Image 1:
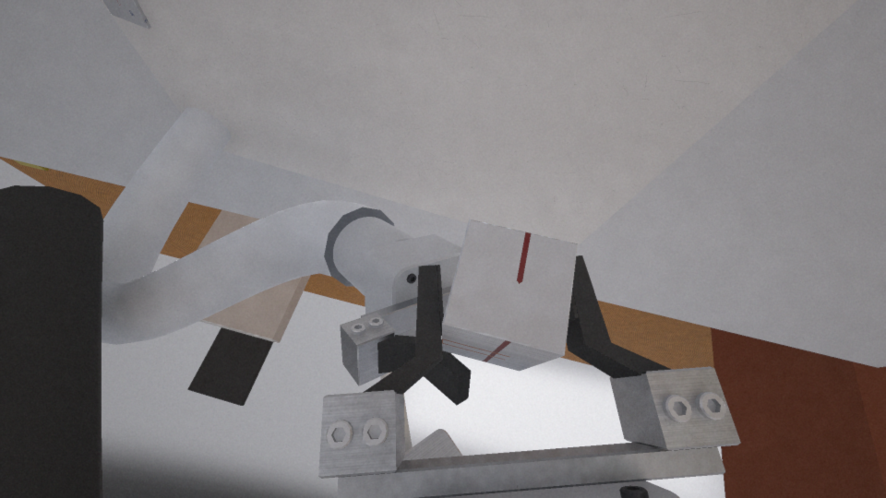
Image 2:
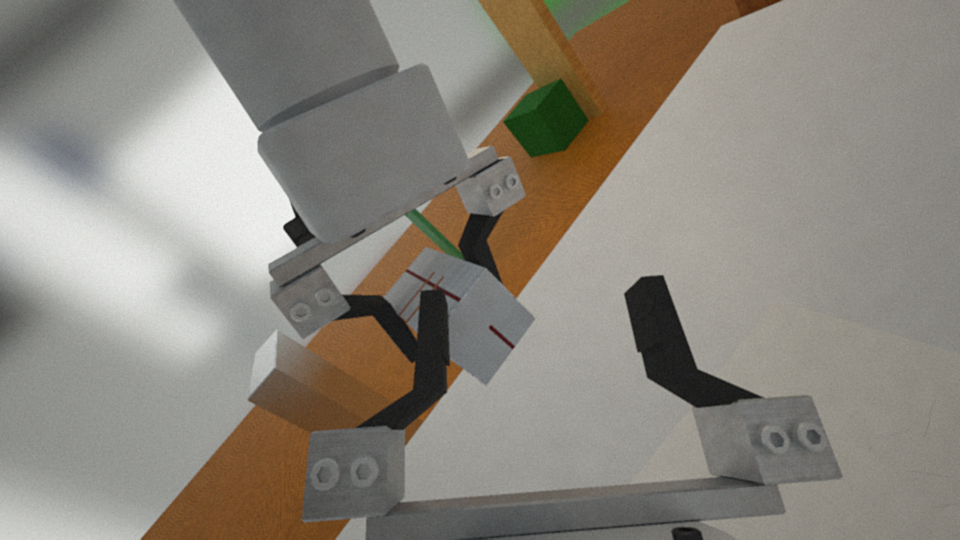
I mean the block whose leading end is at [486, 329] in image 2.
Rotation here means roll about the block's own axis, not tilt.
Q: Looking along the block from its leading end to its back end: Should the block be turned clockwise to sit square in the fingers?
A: yes
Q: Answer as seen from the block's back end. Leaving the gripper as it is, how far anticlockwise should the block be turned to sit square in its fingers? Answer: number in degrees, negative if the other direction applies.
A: 18
